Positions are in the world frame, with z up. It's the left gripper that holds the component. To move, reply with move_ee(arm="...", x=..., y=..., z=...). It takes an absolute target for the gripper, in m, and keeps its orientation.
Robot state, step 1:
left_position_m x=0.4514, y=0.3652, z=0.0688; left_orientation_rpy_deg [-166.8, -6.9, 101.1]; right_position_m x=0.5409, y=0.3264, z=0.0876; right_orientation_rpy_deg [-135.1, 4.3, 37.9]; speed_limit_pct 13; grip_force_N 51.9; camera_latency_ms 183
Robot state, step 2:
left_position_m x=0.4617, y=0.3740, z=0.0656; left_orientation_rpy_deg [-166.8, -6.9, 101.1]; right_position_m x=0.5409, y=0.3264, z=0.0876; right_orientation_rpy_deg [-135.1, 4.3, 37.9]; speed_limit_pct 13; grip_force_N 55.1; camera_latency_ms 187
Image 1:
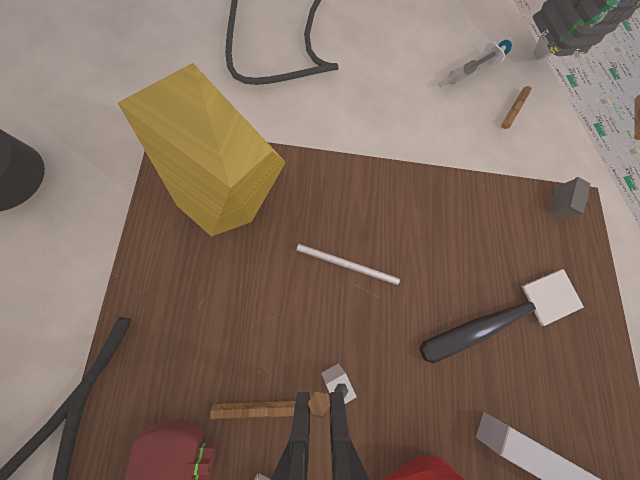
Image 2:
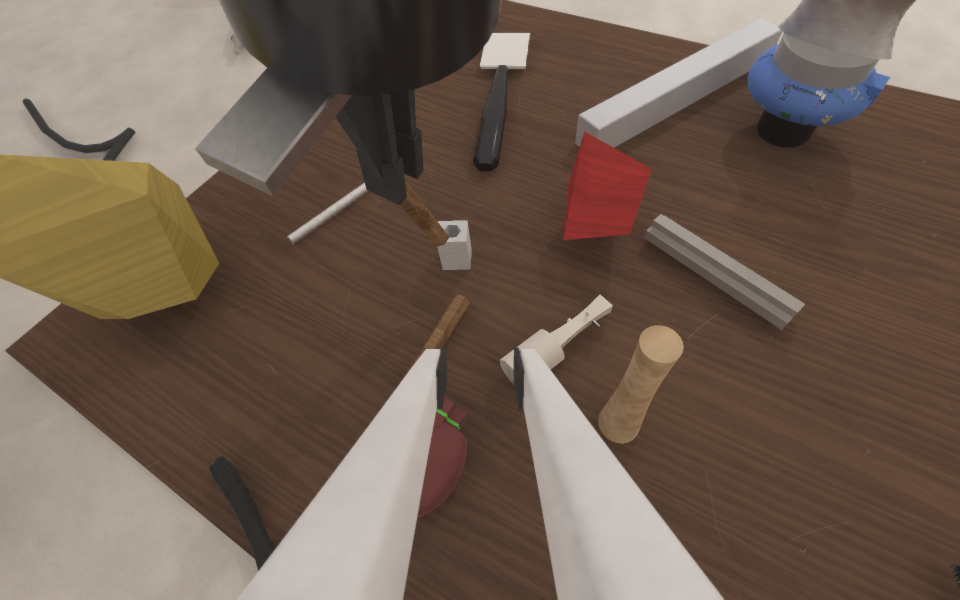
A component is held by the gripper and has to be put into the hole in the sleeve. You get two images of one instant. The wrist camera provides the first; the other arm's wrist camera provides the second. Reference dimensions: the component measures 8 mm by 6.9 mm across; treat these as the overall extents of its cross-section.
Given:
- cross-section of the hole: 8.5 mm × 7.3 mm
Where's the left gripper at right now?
x=0.4617, y=0.3740, z=0.0656

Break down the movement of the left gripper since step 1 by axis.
x=0.0103, y=0.0088, z=-0.0032

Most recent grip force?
55.1 N
